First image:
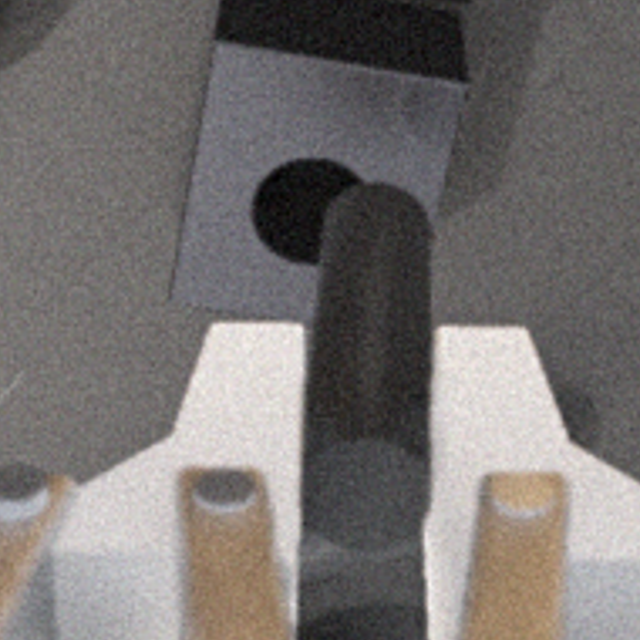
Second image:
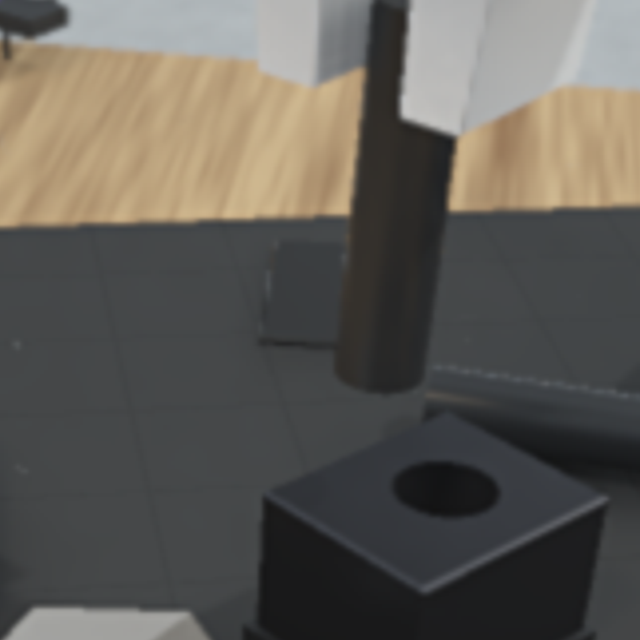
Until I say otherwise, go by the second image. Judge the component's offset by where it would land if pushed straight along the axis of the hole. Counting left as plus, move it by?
-10.2 mm
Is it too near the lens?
Yes
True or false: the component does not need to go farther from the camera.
False
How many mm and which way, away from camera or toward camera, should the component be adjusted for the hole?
2.8 mm away from the camera.
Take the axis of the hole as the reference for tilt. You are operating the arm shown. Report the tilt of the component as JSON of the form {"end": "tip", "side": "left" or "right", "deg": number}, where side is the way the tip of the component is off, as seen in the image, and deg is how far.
{"end": "tip", "side": "left", "deg": 2}
